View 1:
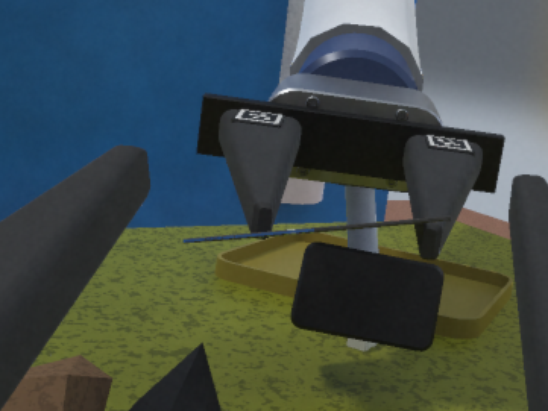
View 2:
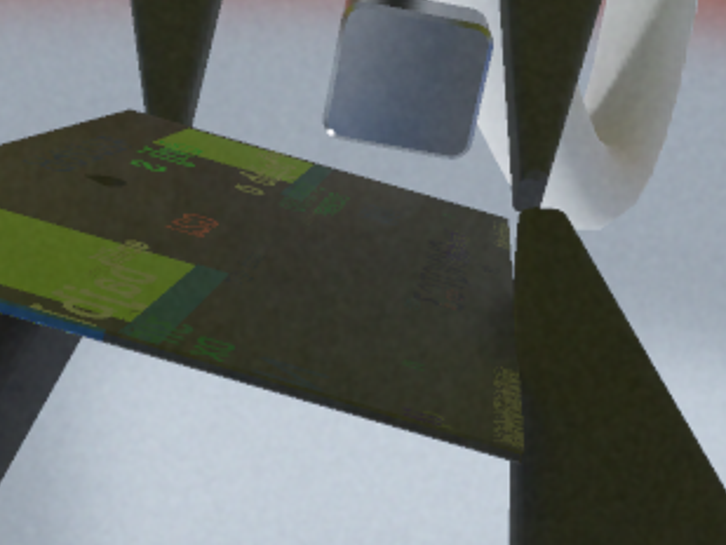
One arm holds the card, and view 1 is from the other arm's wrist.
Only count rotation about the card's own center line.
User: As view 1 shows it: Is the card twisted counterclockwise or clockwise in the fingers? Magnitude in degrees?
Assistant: Counterclockwise, 12 deg
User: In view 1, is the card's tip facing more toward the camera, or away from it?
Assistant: Toward
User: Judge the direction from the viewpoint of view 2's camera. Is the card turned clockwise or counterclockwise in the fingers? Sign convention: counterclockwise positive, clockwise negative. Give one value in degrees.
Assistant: -12
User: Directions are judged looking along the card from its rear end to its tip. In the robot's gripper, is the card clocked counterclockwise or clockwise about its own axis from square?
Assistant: Clockwise
